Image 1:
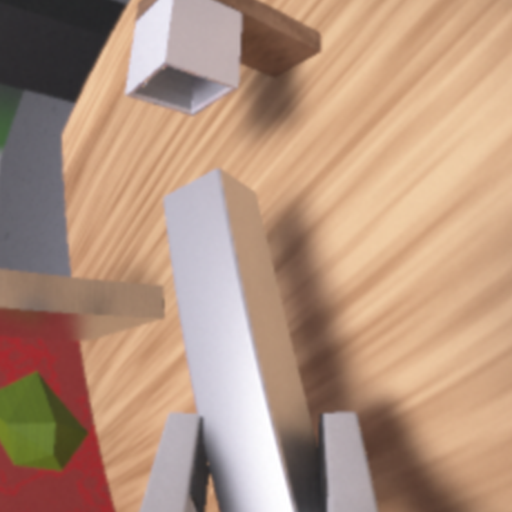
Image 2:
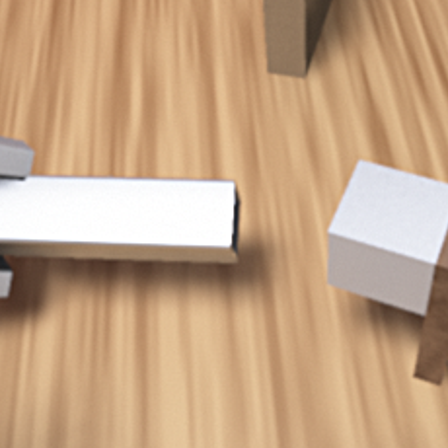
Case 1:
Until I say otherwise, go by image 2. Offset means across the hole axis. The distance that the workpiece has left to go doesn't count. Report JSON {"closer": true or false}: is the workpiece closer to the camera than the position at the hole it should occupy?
{"closer": false}
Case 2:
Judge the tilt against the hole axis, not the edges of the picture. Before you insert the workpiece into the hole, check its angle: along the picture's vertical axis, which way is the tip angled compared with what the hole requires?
Up
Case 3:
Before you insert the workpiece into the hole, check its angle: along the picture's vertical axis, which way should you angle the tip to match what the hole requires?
Down
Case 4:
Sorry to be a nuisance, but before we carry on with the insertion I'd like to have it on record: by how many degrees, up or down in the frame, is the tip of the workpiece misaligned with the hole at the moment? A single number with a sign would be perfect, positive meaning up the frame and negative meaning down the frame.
+15°
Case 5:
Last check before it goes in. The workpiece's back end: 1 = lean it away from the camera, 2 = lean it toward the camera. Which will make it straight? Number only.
1
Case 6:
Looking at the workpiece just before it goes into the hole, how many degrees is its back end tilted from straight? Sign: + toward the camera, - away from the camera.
+10°
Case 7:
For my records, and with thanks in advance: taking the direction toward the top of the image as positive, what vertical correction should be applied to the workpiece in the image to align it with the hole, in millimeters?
+8.5 mm
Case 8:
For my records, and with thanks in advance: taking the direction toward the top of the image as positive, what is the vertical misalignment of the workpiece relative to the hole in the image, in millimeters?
-8.5 mm
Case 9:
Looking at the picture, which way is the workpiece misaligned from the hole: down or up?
Down
